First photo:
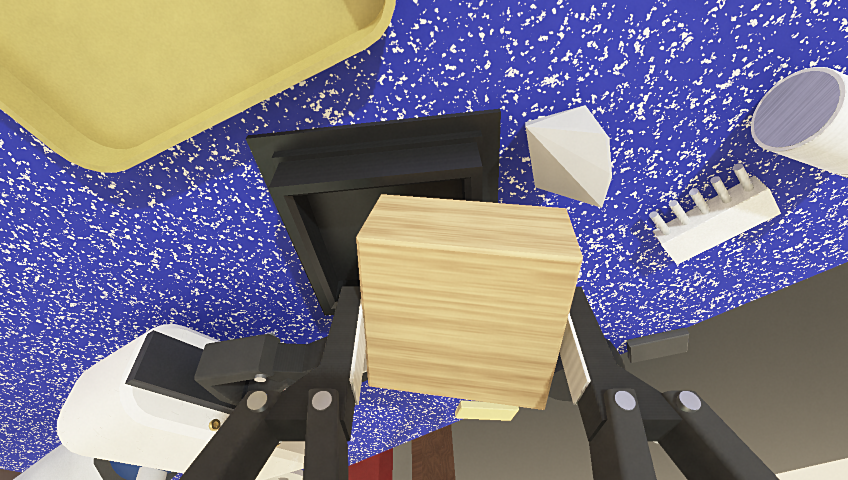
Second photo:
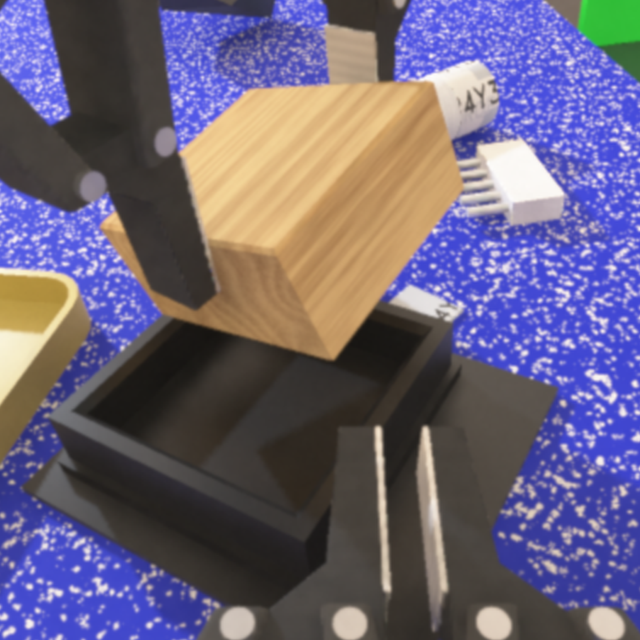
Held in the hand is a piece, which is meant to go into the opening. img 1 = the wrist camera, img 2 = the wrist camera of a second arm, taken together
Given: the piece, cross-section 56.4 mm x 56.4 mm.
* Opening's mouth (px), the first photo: (390, 252)
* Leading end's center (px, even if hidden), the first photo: (465, 274)
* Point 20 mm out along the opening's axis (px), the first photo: (389, 294)
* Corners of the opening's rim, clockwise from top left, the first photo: (291, 199), (464, 182), (468, 294), (334, 305)
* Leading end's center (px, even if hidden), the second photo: (310, 255)
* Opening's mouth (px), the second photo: (258, 367)
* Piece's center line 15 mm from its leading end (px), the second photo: (285, 205)
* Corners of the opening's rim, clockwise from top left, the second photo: (83, 408), (233, 270), (422, 329), (295, 507)
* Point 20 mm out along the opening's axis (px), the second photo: (245, 300)
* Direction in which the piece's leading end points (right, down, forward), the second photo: [0.36, 0.68, 0.64]
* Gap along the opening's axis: 14.5 mm
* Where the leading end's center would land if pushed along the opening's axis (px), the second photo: (315, 302)
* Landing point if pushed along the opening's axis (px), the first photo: (461, 245)

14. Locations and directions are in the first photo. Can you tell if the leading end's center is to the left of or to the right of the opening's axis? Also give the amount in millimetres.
26.3 mm right

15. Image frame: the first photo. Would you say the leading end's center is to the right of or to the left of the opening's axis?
Right

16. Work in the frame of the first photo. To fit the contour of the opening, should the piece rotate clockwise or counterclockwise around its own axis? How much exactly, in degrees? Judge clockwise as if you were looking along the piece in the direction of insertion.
6° counterclockwise

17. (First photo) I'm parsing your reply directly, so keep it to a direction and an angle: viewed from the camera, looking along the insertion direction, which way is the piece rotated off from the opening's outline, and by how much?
clockwise 6°

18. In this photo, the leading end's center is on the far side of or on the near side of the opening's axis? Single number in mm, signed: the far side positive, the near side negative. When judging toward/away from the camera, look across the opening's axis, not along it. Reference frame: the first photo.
-2.2

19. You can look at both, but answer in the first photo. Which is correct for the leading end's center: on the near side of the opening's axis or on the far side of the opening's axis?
Near side

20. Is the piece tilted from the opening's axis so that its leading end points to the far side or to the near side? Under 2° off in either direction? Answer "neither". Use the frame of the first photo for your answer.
Far side
